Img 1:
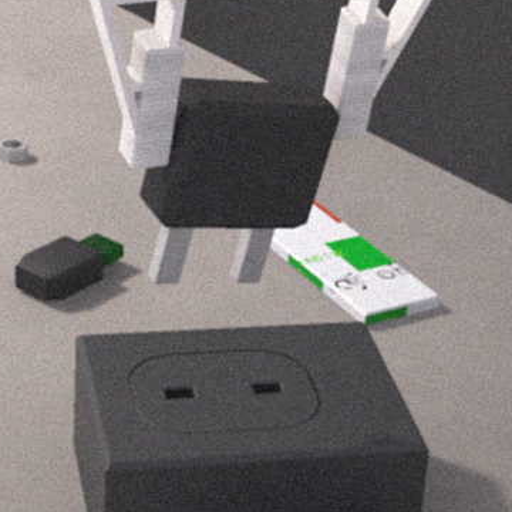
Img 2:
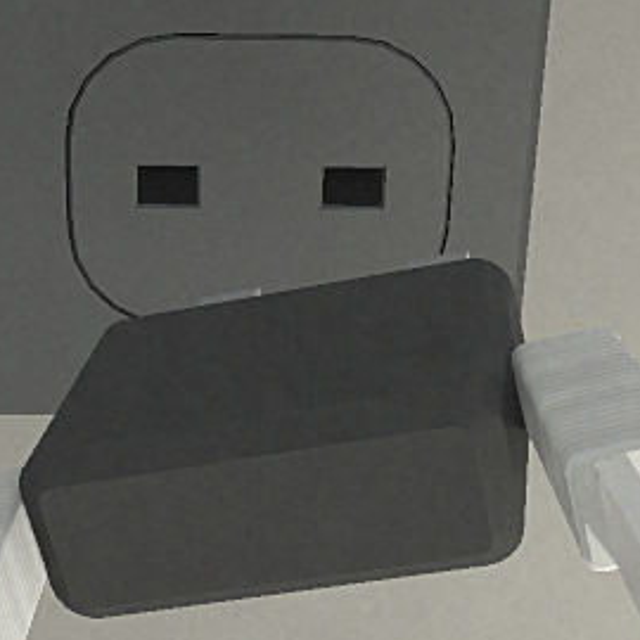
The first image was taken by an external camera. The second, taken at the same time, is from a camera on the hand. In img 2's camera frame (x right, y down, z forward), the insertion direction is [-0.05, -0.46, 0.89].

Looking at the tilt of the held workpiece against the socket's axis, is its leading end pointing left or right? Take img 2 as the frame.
Right
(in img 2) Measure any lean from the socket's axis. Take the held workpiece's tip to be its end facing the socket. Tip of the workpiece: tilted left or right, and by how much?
Right by 11°
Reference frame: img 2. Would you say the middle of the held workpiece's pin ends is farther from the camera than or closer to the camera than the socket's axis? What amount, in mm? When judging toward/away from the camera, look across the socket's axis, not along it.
Farther, 1.1 mm
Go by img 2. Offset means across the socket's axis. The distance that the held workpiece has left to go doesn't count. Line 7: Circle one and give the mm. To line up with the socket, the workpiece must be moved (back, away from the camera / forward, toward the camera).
Forward, toward the camera, 1.1 mm
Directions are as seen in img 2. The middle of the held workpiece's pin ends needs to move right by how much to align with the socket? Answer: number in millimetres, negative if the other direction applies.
-6.6
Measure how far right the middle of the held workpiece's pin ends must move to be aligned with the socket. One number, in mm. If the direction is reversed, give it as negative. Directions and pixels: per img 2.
-6.6
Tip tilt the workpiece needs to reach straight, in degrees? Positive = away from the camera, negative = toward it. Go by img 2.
-3°
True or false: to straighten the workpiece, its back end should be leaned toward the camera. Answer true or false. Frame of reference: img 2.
false
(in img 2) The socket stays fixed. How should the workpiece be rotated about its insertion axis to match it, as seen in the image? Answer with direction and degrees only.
clockwise 15 degrees
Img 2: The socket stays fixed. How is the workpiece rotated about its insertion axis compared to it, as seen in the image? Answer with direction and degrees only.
counterclockwise 15 degrees
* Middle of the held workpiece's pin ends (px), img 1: (203, 280)
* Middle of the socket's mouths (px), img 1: (224, 390)
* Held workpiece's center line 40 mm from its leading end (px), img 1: (247, 129)
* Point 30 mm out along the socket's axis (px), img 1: (231, 283)
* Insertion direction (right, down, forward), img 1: [-0.07, 0.89, 0.45]
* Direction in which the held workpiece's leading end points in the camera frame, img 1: [-0.26, 0.87, 0.41]
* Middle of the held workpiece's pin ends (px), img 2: (336, 290)
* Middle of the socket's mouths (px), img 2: (260, 187)
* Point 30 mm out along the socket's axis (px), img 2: (271, 286)
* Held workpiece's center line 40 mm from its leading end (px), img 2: (280, 466)
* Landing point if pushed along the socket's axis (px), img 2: (316, 186)
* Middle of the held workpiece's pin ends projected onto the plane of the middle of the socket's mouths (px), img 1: (197, 391)
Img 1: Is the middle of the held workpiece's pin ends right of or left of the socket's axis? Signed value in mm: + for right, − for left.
-6.5
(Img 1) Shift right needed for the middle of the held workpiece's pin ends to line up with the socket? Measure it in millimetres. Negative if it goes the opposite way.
6.5
